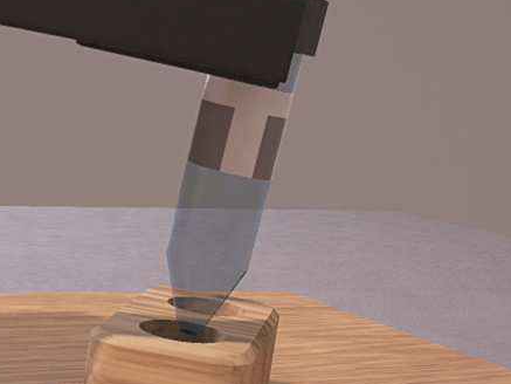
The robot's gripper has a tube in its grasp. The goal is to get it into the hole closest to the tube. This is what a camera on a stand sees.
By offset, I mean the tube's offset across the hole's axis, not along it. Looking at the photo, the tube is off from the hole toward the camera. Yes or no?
Yes
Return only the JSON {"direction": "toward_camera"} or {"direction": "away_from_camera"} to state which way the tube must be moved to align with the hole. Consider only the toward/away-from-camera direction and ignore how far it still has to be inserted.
{"direction": "away_from_camera"}
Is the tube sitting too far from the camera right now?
No
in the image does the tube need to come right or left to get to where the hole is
left
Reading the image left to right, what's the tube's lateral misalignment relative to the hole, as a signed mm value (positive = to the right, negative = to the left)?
+1.4 mm
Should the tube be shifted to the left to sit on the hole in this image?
Yes
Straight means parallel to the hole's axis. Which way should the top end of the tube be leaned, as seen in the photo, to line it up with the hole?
Left
